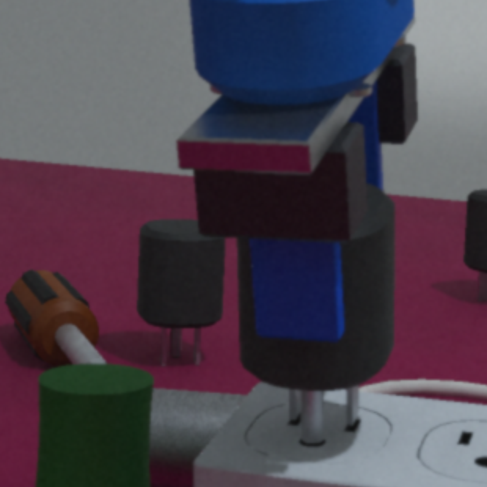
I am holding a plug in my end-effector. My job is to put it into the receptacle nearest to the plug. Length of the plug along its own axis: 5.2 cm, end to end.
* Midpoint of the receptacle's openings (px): (318, 431)
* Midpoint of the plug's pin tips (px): (318, 427)
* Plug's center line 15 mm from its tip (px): (318, 363)
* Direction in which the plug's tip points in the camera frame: [0.00, 0.96, 0.27]
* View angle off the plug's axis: 63 deg
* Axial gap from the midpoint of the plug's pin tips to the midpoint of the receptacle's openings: 1 mm
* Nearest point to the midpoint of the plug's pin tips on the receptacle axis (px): (319, 427)
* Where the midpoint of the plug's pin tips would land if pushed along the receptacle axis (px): (318, 431)

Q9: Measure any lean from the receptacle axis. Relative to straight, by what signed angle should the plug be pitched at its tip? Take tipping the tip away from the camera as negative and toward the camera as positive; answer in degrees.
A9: +5°

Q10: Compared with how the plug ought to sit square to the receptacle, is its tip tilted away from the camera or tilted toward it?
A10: Away from the camera

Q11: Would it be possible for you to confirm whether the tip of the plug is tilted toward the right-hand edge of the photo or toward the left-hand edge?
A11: It is tilted toward the right-hand edge.

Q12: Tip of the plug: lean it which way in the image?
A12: Left
